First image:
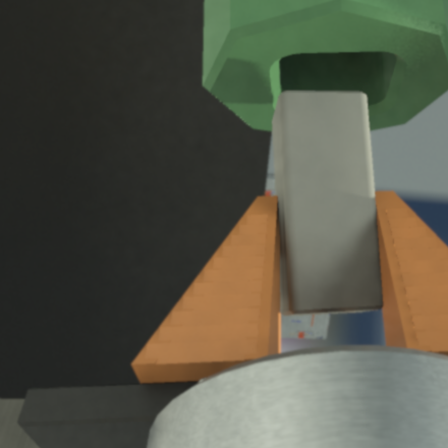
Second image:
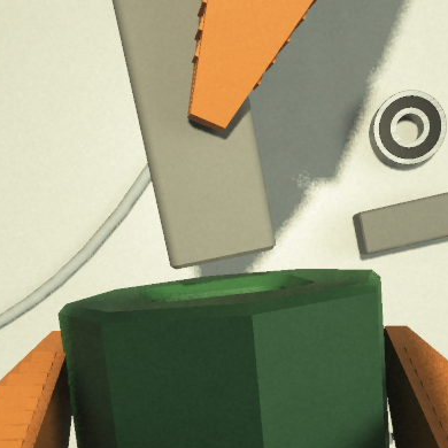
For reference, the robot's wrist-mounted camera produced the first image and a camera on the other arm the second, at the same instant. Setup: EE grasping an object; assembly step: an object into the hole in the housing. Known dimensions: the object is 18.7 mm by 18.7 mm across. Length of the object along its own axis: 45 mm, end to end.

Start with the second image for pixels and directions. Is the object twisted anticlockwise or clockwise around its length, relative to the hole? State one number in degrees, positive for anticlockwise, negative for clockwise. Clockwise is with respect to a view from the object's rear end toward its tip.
-8

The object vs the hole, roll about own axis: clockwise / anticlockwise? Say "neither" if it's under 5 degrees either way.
clockwise

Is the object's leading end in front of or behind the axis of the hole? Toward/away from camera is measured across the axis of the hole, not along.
behind

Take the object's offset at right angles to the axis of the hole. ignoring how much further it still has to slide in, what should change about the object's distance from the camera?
make it closer

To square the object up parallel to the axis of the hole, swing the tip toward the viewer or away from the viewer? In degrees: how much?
2 degrees toward

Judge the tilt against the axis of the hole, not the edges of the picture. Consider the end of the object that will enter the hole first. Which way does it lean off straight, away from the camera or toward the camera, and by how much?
Away from the camera, 2°

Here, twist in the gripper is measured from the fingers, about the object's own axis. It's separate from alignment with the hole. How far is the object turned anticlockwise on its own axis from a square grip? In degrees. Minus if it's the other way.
-10

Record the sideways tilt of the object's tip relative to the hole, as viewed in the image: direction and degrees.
Right, 6°

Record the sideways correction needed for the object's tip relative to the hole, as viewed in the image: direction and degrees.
Left, 6°

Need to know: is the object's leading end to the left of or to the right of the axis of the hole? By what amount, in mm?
0.9 mm right

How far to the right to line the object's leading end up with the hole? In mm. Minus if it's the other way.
-0.9
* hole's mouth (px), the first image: (336, 88)
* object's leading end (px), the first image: (316, 106)
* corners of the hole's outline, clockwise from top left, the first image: (277, 58), (401, 55), (384, 112), (281, 115)
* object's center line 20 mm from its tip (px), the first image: (322, 194)
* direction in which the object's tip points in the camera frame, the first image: [-0.06, -0.98, 0.21]
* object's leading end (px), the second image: (223, 255)
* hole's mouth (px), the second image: (221, 286)
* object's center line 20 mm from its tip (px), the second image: (201, 145)
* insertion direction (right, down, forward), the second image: [0.10, 0.98, 0.18]
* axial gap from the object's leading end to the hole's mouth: 5.3 mm
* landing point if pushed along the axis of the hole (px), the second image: (226, 283)
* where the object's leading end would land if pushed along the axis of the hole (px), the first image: (315, 85)
